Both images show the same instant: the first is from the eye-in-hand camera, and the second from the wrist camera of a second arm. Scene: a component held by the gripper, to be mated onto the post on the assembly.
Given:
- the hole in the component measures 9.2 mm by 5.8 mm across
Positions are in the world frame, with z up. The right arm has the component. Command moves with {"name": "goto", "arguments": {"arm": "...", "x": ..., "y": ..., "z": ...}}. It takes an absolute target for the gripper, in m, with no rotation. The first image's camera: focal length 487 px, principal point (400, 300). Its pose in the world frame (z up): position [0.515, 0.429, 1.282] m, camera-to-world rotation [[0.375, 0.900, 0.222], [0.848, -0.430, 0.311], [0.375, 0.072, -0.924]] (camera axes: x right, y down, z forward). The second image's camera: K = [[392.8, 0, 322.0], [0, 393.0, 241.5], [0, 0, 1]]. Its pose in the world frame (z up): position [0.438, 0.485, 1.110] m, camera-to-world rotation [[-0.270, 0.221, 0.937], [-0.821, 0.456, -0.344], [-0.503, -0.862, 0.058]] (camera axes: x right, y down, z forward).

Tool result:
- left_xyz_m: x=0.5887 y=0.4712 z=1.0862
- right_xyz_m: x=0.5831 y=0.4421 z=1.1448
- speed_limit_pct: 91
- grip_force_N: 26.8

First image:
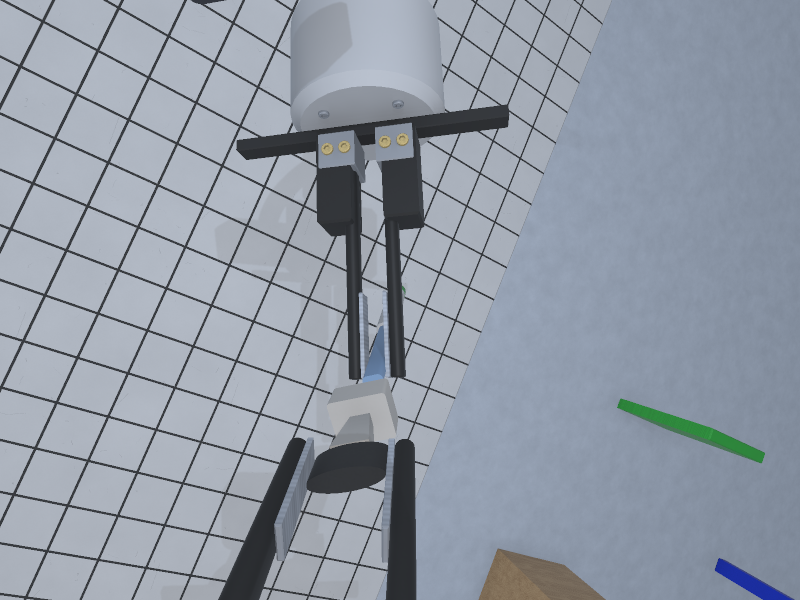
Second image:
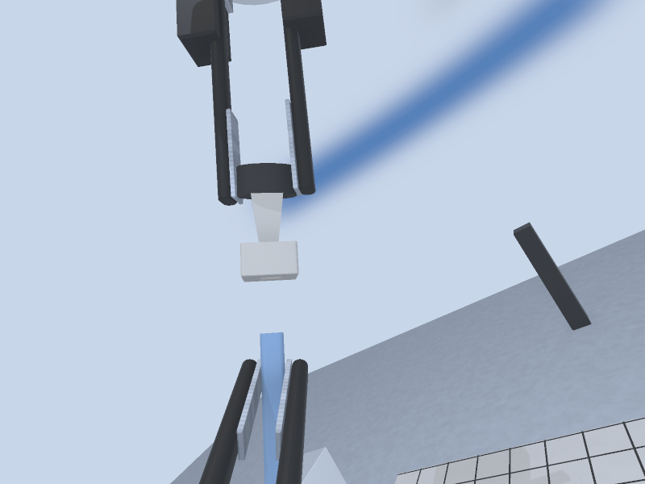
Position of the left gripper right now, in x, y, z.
x=0.5887 y=0.4712 z=1.0862
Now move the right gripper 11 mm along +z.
{"name": "goto", "arguments": {"arm": "right", "x": 0.5831, "y": 0.4421, "z": 1.1558}}
